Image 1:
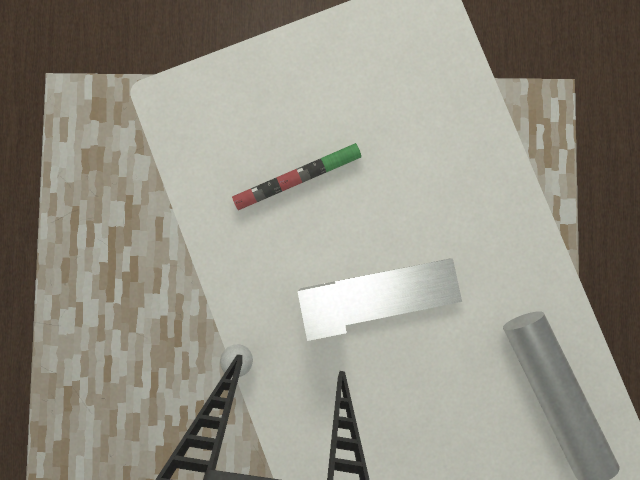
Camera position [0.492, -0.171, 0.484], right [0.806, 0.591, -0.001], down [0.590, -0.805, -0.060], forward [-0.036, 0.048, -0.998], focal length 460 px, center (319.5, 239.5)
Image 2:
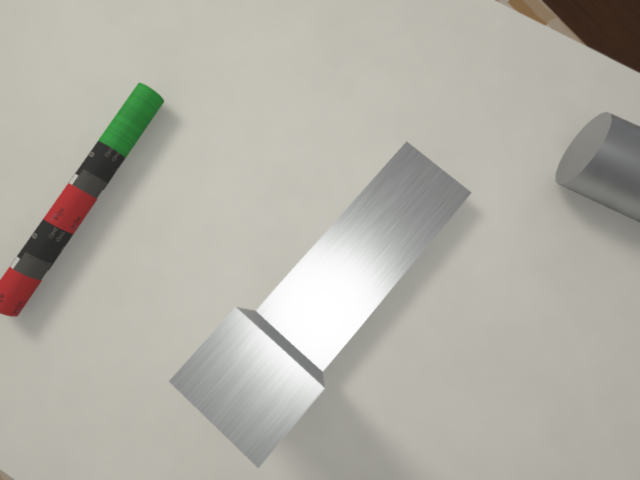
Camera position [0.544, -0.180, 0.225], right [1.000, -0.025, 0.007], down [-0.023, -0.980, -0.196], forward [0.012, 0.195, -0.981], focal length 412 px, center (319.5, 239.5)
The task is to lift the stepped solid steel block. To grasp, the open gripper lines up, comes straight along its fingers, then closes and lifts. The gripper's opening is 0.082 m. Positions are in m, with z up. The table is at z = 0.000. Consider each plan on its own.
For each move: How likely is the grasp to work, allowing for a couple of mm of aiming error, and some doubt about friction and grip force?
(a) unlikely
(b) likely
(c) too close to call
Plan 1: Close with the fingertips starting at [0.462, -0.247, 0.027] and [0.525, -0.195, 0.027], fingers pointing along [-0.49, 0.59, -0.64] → a
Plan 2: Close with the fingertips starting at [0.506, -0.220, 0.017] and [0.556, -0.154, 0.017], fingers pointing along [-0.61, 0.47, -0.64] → c
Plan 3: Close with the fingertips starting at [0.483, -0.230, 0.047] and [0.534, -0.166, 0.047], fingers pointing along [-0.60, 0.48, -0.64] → b
